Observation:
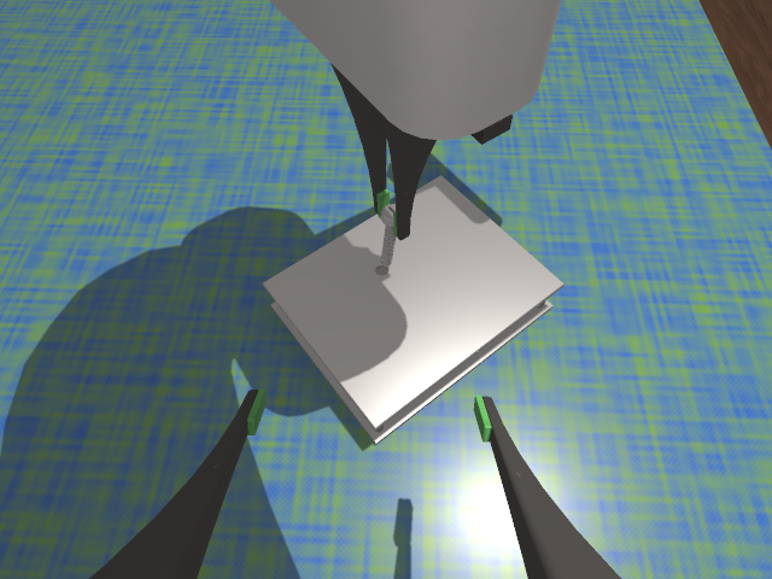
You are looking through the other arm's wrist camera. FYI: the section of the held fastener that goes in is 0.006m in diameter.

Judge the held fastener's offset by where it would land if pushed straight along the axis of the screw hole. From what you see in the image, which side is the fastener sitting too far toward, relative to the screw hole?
The right
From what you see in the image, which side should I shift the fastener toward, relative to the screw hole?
The left
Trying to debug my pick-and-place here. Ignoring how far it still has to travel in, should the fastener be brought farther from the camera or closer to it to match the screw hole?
Closer
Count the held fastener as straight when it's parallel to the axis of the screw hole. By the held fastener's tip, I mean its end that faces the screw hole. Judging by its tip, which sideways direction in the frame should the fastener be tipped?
Right
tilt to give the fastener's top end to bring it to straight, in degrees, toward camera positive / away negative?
+5°
